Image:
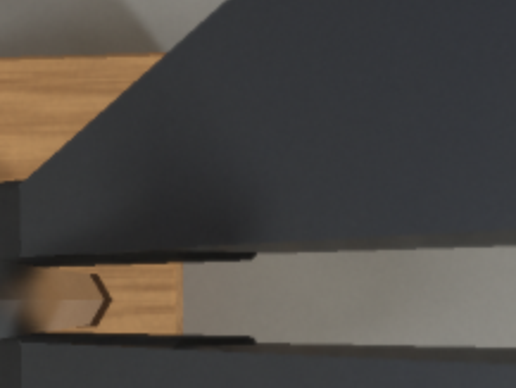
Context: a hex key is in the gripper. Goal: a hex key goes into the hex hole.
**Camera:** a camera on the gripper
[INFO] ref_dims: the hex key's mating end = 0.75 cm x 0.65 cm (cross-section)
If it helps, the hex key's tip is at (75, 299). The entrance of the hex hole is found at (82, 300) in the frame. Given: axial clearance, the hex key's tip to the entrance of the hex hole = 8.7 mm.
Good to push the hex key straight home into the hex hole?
Yes. It's lined up and straight, so push it straight in.
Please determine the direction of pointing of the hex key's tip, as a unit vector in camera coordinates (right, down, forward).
[0.13, -0.03, 0.99]
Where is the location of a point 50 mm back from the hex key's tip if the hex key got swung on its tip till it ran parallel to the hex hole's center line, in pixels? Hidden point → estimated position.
(11, 299)
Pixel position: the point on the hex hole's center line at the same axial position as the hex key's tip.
(74, 300)
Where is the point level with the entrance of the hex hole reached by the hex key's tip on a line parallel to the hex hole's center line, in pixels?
(83, 299)
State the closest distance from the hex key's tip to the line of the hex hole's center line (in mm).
0.2 mm
